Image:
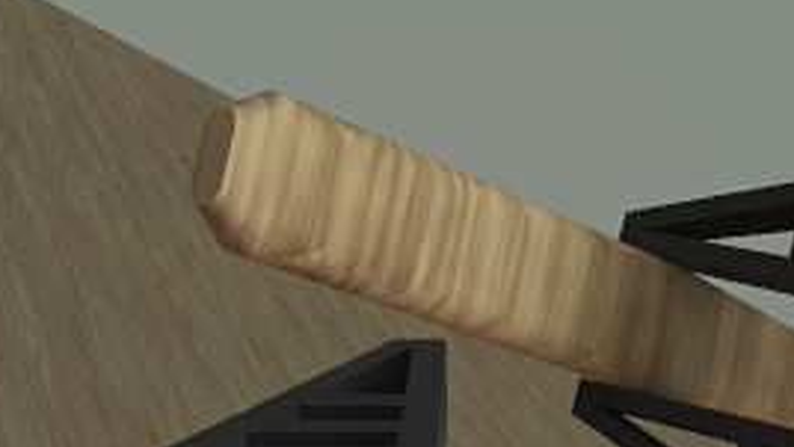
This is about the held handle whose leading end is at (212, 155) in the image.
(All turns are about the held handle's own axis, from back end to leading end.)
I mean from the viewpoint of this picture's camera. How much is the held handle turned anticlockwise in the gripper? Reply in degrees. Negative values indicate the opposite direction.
+5

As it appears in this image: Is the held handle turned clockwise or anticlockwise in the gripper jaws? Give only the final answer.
anticlockwise
